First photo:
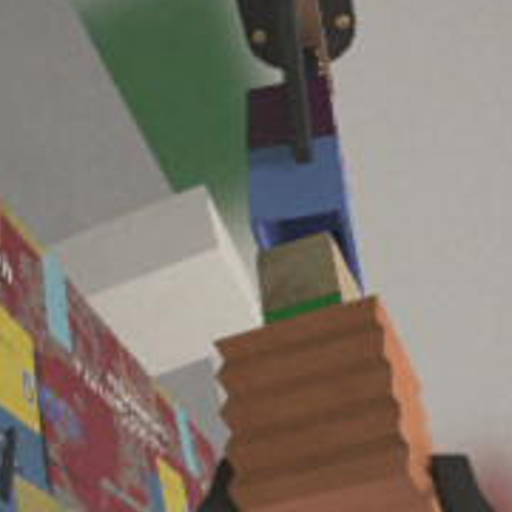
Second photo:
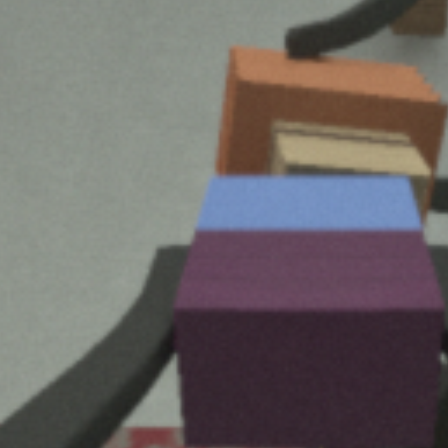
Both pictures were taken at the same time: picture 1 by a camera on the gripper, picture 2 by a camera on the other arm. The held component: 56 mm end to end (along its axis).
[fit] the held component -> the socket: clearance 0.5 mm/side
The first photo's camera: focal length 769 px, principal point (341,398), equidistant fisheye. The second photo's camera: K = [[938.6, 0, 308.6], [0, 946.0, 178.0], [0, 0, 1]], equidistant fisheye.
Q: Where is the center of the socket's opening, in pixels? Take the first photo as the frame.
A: (310,262)
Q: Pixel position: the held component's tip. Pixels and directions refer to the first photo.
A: (312,274)
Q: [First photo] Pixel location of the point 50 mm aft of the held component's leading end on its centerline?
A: (349,490)
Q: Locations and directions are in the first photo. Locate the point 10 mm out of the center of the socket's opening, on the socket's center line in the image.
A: (314,295)
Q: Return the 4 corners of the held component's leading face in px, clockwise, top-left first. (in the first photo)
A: (257,252), (327,230), (361,294), (299,312)
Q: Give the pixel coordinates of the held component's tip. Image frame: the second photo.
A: (352,206)
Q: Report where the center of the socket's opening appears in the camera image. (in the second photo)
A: (309,233)
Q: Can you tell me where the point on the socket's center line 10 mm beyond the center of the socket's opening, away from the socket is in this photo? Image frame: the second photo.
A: (309,213)
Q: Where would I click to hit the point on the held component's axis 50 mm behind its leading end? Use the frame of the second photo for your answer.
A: (317,122)
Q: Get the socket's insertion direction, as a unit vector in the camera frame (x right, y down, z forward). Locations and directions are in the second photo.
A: [0.00, 0.34, -0.94]
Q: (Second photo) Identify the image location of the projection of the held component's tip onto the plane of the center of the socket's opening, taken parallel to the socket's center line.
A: (355,228)
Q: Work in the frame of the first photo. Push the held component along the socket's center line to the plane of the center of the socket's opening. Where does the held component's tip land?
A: (308,238)
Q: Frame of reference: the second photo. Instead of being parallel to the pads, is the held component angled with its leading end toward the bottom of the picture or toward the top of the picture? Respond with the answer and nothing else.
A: Down
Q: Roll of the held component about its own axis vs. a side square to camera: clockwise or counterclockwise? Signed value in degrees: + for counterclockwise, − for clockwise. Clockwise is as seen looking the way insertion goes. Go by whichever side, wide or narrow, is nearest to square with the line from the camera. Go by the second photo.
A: 30
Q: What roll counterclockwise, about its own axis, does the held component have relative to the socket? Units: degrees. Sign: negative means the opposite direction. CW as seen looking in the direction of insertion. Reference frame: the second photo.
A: 8
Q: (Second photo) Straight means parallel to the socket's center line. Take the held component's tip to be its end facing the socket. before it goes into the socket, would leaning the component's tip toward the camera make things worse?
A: no
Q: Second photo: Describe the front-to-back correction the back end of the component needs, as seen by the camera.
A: Leaning away from the camera
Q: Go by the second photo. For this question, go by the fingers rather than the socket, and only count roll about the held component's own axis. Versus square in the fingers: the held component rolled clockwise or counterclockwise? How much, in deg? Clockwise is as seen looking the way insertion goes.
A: Counterclockwise, 15°
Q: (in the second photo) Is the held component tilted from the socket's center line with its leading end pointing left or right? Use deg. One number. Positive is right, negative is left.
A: 7
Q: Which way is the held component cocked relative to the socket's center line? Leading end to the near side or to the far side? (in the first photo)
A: Near side
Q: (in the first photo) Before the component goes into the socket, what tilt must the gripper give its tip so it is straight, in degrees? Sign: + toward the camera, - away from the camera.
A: -7°
